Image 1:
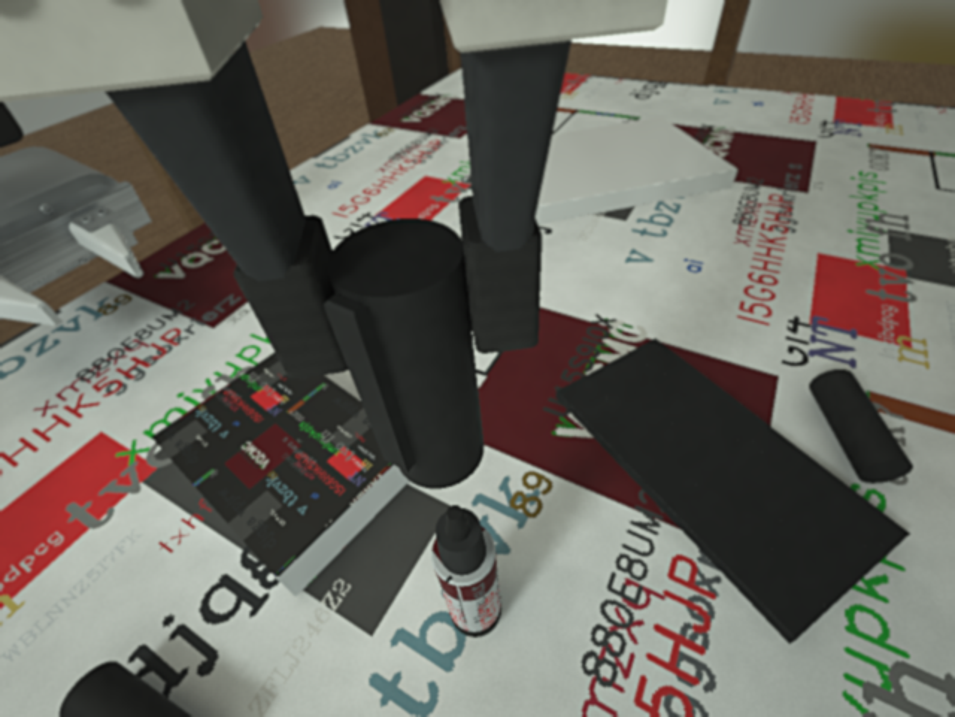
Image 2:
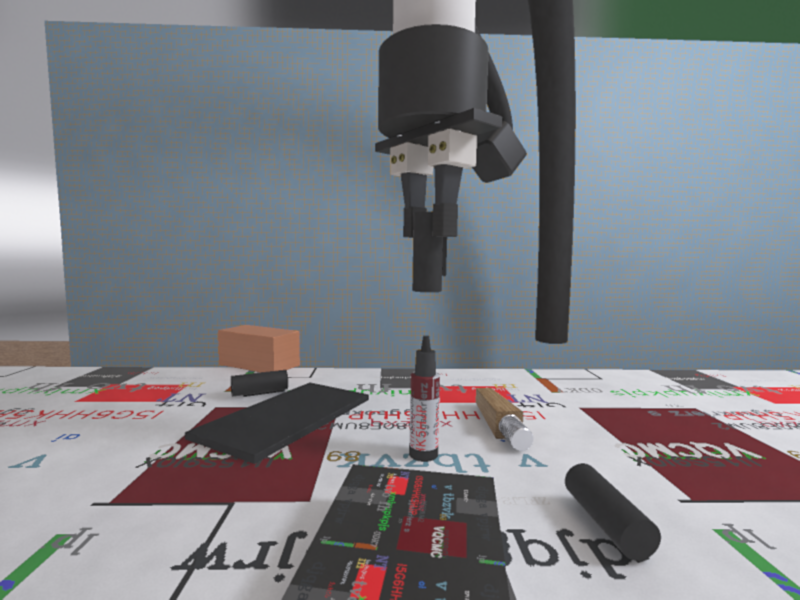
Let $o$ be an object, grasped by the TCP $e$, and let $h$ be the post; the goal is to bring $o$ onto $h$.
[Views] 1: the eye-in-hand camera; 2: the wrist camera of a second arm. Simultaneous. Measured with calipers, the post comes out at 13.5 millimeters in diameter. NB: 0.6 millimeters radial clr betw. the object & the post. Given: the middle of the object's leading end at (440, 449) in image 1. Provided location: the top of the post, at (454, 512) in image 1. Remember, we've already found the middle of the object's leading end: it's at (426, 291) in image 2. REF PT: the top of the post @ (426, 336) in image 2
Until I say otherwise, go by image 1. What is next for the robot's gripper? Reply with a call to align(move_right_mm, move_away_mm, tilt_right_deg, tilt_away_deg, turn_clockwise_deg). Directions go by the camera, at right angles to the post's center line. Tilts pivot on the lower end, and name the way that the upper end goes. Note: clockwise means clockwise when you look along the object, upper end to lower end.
align(0.1, -0.2, 0, 0, 0)
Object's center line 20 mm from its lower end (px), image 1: (425, 386)
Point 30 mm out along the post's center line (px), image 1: (439, 445)
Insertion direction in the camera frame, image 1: [0.07, 0.69, 0.72]
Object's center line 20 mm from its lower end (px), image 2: (427, 258)
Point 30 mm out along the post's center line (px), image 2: (427, 288)
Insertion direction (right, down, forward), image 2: [-0.01, 0.99, 0.11]
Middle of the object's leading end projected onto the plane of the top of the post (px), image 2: (425, 336)
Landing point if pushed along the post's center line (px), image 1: (454, 511)
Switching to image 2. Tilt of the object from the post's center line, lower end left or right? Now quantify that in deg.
0°
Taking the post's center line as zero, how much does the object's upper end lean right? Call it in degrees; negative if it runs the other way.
0
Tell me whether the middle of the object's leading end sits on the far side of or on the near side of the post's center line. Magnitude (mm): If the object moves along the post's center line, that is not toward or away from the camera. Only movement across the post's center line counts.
Near side, 0.2 mm
